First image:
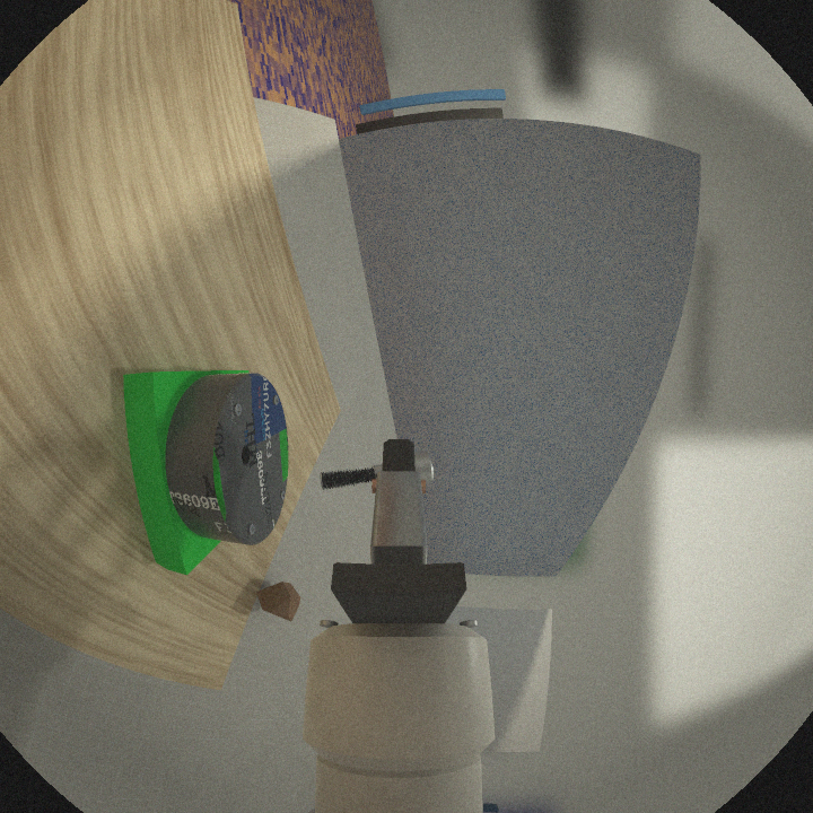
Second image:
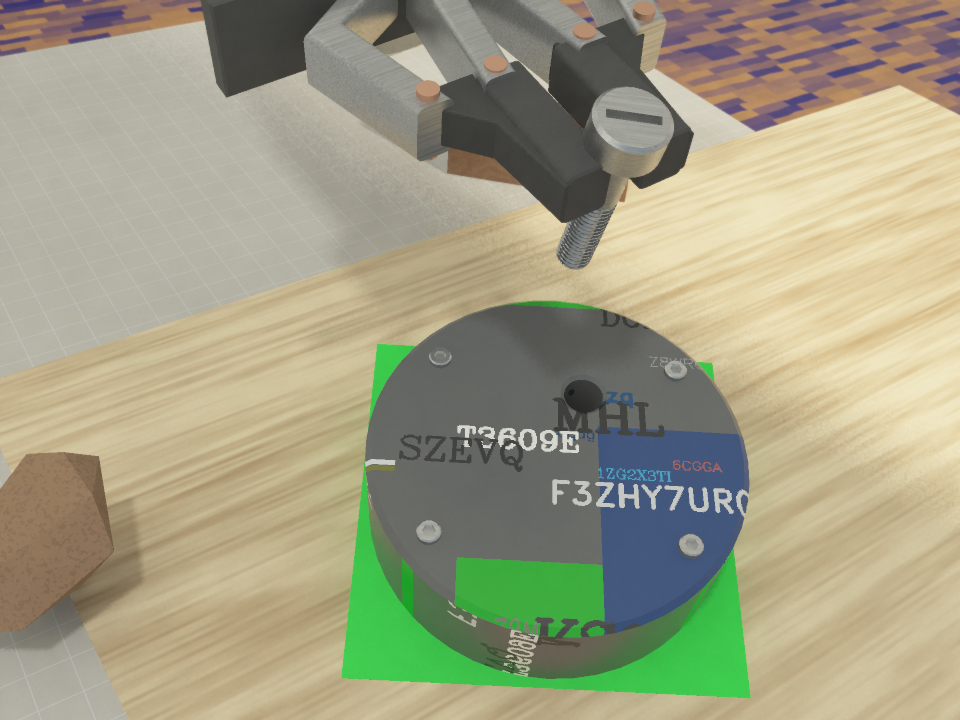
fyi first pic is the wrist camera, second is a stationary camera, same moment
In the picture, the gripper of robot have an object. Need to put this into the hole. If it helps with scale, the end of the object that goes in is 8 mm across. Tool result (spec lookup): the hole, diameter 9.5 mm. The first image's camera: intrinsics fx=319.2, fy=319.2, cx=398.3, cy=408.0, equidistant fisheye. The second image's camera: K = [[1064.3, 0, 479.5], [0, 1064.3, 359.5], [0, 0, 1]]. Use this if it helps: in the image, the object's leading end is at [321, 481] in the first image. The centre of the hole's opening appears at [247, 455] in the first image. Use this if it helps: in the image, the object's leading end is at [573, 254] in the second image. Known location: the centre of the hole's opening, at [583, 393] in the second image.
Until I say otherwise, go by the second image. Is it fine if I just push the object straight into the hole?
No. Swing the object's back end 8° left and 7° farther from the camera, pivoting on its tip. Shift the object 9.1 mm right and 8.3 mm closer to the camera. Then slide it straight in.
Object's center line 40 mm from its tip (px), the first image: [414, 468]
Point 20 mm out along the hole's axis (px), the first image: [285, 457]
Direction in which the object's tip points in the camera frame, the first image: [-0.98, 0.12, -0.13]
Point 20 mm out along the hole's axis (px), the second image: [595, 345]
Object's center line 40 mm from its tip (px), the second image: [624, 139]
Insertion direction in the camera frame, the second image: [-0.05, 0.57, 0.82]
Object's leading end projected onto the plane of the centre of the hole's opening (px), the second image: [553, 358]
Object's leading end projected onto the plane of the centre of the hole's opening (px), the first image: [239, 476]

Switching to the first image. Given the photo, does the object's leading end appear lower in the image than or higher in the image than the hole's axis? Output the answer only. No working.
Lower

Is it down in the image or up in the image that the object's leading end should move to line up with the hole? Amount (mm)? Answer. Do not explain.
Up, 10.0 mm
